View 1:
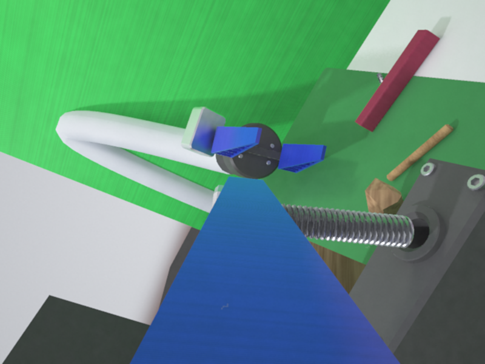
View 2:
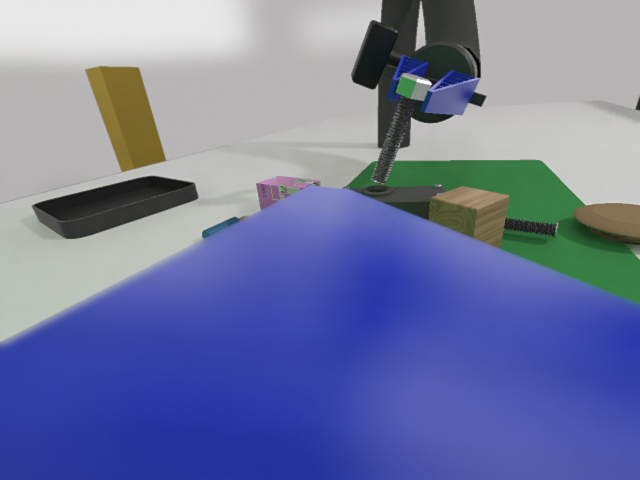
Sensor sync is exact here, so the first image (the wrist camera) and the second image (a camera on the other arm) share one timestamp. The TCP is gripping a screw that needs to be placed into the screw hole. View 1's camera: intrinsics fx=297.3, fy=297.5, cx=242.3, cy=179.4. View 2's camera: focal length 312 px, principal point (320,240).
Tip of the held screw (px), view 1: (404,231)
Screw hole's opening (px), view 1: (411,231)
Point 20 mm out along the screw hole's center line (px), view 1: (370,211)
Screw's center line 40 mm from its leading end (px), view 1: (298,221)
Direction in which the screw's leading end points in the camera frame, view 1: [0.99, 0.10, 0.05]
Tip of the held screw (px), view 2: (378,180)
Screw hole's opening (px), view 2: (377,189)
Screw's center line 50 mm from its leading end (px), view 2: (403,112)
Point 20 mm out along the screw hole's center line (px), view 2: (376,162)
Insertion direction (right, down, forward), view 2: [0.09, 0.90, 0.43]
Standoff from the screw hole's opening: 5.6 mm
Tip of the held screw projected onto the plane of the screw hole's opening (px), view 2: (378,187)
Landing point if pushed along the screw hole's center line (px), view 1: (416,237)
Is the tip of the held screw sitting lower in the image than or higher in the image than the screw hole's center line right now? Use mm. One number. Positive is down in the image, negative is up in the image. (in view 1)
+1.1
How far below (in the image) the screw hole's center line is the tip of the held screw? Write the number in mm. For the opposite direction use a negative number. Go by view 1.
+1.1
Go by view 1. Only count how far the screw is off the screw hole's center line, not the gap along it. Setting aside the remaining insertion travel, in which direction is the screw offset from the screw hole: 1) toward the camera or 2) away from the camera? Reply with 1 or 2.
1
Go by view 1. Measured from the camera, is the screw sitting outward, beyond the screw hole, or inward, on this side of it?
Inward
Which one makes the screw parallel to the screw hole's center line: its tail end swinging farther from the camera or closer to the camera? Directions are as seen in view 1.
Closer
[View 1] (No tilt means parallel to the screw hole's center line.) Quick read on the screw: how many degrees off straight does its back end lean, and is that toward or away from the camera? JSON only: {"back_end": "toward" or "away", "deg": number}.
{"back_end": "away", "deg": 9}
